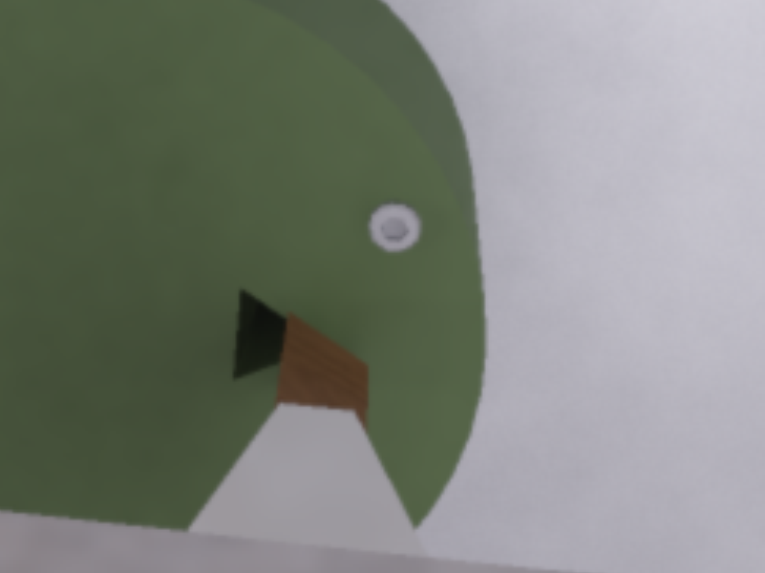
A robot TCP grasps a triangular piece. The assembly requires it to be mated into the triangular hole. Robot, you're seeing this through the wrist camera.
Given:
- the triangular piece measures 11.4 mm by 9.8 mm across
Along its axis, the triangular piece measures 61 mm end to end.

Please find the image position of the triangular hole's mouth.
(266, 338)
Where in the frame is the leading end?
(312, 358)
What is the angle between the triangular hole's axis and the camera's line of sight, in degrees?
25.6°
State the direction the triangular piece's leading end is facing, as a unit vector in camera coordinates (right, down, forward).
[0.03, -0.53, 0.85]
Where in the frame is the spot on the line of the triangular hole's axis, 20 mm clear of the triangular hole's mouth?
(243, 417)
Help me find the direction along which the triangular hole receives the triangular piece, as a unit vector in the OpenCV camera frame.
[0.08, -0.53, 0.85]
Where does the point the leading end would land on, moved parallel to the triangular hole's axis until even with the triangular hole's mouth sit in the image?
(314, 348)
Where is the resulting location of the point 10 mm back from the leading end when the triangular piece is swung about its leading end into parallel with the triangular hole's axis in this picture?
(304, 397)
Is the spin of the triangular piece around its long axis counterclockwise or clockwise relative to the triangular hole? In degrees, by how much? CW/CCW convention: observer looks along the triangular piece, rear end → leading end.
0.0°
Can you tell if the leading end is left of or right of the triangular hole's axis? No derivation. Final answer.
Right
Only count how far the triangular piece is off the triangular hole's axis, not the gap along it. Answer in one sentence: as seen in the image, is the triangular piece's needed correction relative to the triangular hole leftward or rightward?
Its needed correction is leftward.
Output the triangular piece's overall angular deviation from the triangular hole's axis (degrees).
2.7°
